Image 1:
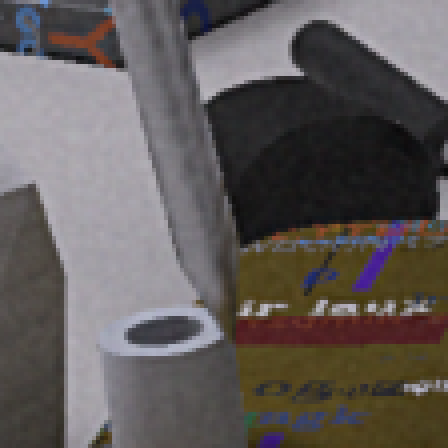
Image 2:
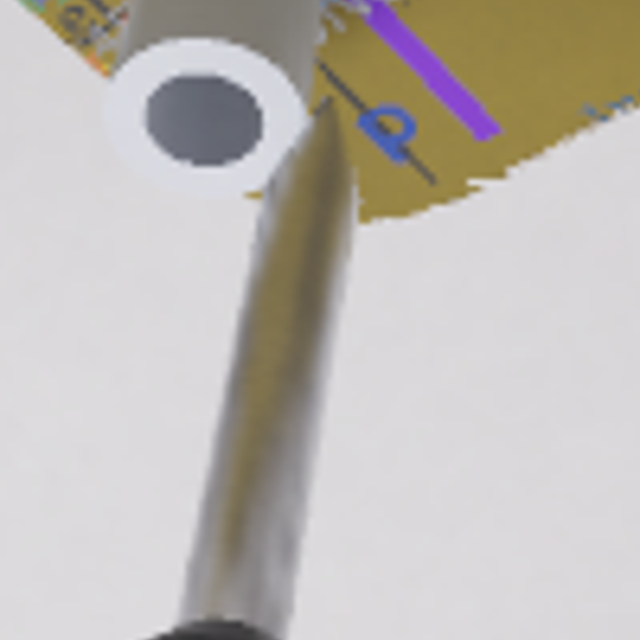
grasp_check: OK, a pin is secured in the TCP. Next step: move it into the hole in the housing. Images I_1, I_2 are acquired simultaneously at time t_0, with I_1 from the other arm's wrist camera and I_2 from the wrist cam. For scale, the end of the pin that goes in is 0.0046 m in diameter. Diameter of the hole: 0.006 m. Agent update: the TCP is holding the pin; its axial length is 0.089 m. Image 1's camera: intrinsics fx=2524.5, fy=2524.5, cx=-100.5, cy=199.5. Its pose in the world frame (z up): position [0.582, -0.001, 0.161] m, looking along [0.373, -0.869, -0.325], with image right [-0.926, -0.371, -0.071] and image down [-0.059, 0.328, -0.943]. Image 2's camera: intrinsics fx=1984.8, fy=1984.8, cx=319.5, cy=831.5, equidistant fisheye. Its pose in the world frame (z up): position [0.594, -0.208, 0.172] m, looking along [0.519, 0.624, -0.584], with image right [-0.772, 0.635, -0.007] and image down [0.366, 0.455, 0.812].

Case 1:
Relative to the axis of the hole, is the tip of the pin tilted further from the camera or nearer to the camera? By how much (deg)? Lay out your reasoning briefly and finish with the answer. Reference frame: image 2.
If it were straight, the pin would be seen about 37° from end-on
It's seen about 43° from end-on
Its tail end leans 43 - 37 = 6° further from the camera, so its tip points nearer to the camera
=> Nearer, 6 degrees
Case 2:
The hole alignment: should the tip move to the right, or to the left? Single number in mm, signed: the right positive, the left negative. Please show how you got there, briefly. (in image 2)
Tip at [329, 100], hole at [203, 120]
Gap along the axis ≈ 0.2 mm
Pushed straight in, it lands at [330, 98]
Its miss has a component of 120.8 px to the right
Scale that way ≈ 20.34 px/mm
Offset = 120.8 / 20.34 = 5.9 mm
=> -5.9
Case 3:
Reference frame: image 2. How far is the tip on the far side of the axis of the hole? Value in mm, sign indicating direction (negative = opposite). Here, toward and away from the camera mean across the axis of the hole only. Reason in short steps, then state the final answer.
Image 2: tip at [329, 100], hole at [203, 120]
Image 1: tip at [231, 341], hole at [164, 331]
Let g be the gap along the axis, d the offset away from image 2's camera, and s the offset to the right in image 2
s ≈ 5.9 mm
In image 2 it looks -2.2 mm out along the axis: 0.62 g + 0.79 d - 0.04 s = -2.2
In image 1 it looks -1.4 mm out along the axis: 0.94 g - 0.13 d - 0.32 s = -1.4
Solving: g = 0.2 mm, d = -2.6 mm
=> -2.6
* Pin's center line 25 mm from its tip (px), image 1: [148, 20]
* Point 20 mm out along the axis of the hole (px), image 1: [128, 75]
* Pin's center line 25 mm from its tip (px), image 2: [253, 509]
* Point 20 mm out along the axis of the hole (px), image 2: [146, 402]
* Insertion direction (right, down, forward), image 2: [0.08, -0.84, 0.53]
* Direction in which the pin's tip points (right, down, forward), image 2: [0.13, -0.89, 0.44]
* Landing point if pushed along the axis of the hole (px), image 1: [231, 343]
